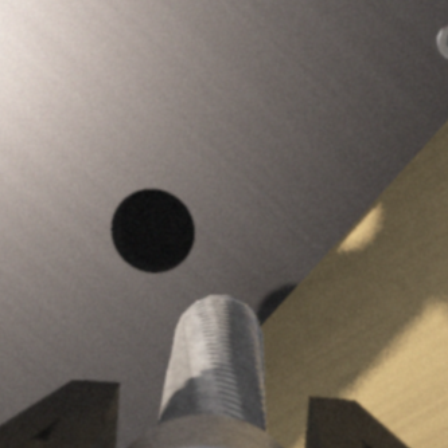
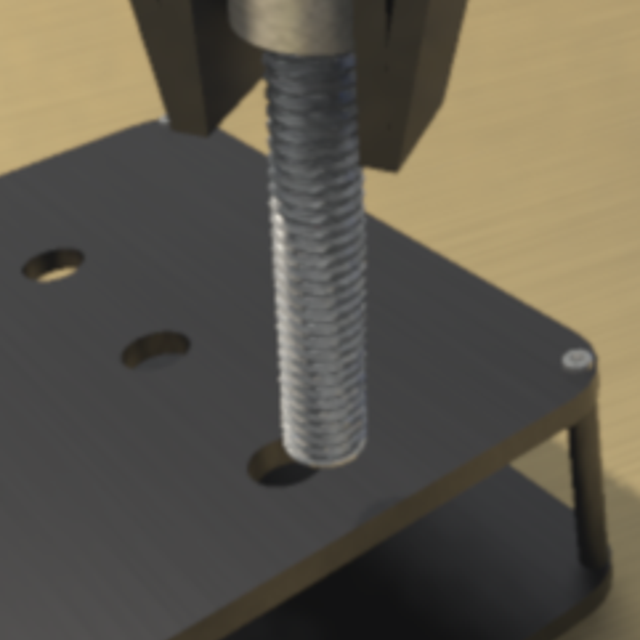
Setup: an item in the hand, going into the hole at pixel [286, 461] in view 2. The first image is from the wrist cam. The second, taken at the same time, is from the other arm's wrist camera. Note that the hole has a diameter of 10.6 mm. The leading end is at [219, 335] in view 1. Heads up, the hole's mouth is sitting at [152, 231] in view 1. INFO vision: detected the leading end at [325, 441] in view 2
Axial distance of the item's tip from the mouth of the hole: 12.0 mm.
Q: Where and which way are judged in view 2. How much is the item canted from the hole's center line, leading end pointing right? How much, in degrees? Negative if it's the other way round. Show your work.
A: Leading end at [325, 441]
50 mm back along its center line: [313, 58]
If it were straight, that would be at [236, 48]
The difference has a component of 71.0 px right
At about 10.28 px/mm, that's 71.0 / 10.28 = 6.9 mm
Its back end leans asin(6.9 / 50) = 8° that way, so its leading end points left
Final answer: -8
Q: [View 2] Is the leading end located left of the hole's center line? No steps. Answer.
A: no
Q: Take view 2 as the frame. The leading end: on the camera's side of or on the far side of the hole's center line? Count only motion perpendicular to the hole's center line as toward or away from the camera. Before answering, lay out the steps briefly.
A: View 2: leading end at [325, 441], hole at [286, 461]
View 1: leading end at [219, 335], hole at [152, 231]
Let g be the gap along the axis, d the offset away from view 2's camera, and s the offset to the right in view 2
s ≈ 5.2 mm
In view 2 it looks 1.2 mm out along the axis: 0.79 g + 0.61 d - 0.01 s = 1.2
In view 1 it looks 14.1 mm across the axis (down is positive): -0.99 d + 0.12 s = 14.1
Solving: g = 12.1 mm, d = -13.6 mm
Final answer: camera's side
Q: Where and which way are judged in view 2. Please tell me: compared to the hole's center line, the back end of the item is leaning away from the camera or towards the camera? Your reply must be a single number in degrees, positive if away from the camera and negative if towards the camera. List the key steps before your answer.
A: If it were straight, the item would be seen about 53° from end-on
It's seen about 48° from end-on
Its back end leans 53 - 48 = 5° towards the camera, so its leading end points away from the camera
Final answer: -5
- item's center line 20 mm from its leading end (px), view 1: [215, 384]
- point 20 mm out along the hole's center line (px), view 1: [109, 257]
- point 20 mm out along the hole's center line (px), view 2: [255, 338]
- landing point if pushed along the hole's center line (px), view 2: [341, 515]
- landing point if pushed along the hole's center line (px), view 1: [237, 314]
